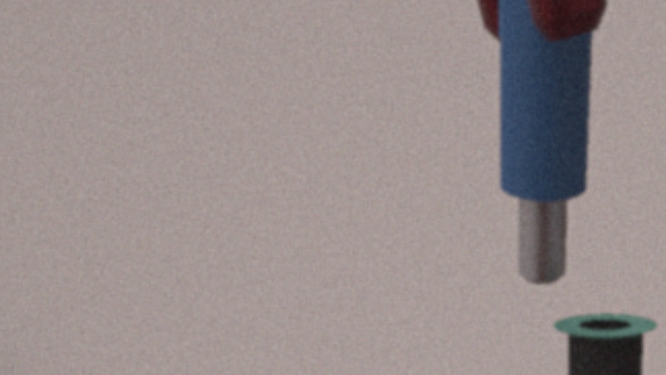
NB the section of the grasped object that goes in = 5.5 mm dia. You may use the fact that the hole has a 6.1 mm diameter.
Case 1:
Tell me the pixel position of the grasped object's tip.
(541, 277)
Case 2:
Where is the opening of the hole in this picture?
(605, 325)
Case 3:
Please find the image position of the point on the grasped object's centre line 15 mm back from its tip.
(543, 151)
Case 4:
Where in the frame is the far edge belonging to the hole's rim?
(604, 319)
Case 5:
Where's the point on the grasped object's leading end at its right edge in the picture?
(558, 278)
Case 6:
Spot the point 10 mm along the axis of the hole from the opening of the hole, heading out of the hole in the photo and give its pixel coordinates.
(604, 238)
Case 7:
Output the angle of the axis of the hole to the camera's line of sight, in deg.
77
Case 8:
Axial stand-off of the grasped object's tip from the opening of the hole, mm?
5.0 mm
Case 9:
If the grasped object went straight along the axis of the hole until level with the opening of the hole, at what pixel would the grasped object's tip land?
(542, 319)
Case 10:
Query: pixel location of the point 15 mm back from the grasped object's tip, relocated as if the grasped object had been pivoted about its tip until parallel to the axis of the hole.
(538, 144)
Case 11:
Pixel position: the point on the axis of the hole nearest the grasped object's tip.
(605, 282)
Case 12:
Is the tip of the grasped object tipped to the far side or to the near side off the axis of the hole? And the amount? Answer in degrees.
13° to the far side
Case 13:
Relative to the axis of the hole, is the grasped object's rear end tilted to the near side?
Yes
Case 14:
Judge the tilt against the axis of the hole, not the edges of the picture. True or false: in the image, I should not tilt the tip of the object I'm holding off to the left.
True
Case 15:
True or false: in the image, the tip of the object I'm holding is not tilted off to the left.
False
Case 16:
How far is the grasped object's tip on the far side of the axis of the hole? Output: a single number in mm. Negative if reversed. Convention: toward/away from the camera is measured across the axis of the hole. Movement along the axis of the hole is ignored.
3.1
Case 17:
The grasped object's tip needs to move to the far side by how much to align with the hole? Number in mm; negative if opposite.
-3.1
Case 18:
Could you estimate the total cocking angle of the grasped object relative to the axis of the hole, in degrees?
14
